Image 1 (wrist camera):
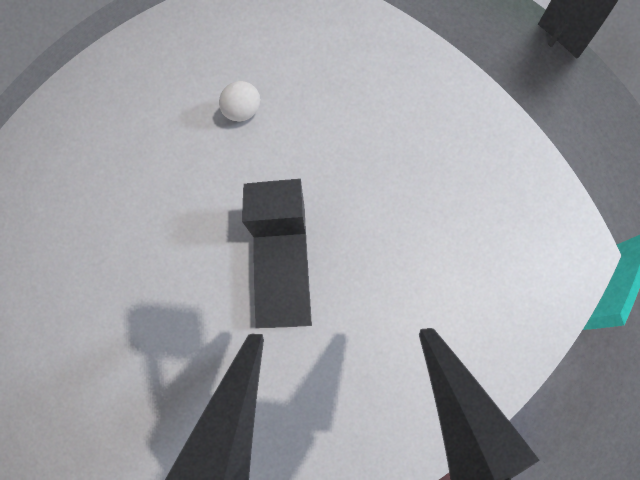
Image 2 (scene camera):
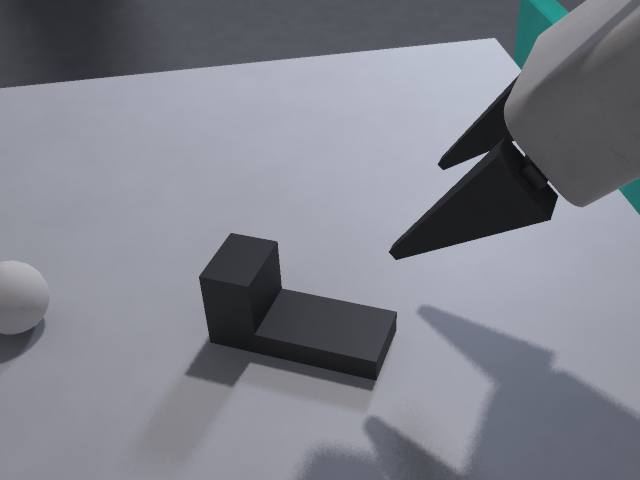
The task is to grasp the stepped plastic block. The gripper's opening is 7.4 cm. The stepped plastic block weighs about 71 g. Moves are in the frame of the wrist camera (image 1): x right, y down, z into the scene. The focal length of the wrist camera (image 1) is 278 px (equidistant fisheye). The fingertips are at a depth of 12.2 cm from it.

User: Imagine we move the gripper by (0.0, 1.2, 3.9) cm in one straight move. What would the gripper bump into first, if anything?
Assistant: Nothing

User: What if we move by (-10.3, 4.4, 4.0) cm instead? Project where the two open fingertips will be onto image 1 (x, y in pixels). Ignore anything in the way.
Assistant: (143, 360) and (235, 373)

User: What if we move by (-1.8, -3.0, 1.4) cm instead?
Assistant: (233, 270) and (379, 268)

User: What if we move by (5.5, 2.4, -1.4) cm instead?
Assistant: (385, 394) and (517, 369)

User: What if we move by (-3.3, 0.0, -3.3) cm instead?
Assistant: (165, 357) and (362, 366)

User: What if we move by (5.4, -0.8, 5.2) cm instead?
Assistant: (362, 297) and (465, 291)

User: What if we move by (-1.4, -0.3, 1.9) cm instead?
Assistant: (244, 318) and (383, 316)

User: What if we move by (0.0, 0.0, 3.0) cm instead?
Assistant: (273, 319) and (402, 315)

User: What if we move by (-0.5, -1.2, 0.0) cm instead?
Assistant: (252, 312) and (412, 308)
